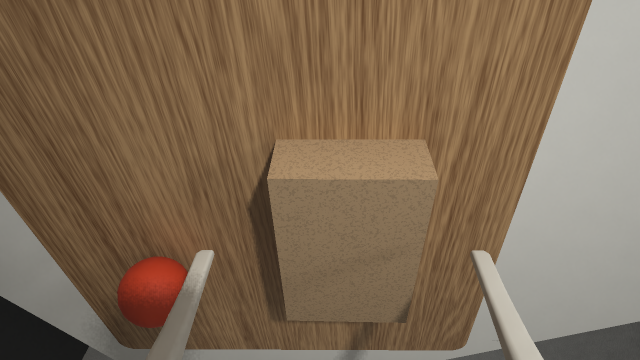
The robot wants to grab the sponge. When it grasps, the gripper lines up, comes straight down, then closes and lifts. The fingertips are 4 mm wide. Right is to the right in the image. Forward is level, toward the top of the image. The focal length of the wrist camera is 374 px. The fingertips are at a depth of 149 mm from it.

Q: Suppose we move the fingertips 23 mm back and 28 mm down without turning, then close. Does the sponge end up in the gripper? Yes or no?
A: Yes

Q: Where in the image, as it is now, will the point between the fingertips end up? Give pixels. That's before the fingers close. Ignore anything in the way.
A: (337, 239)

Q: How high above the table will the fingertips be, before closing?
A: 13 mm
